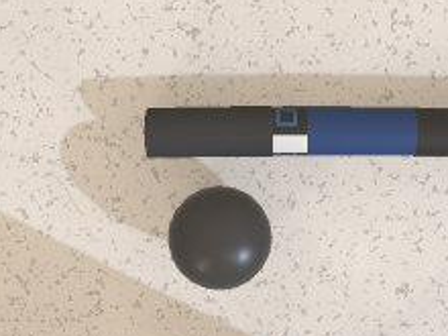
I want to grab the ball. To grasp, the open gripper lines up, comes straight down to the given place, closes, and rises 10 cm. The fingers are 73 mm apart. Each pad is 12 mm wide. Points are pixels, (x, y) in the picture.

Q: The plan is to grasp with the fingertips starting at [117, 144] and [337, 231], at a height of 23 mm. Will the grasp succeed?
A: No
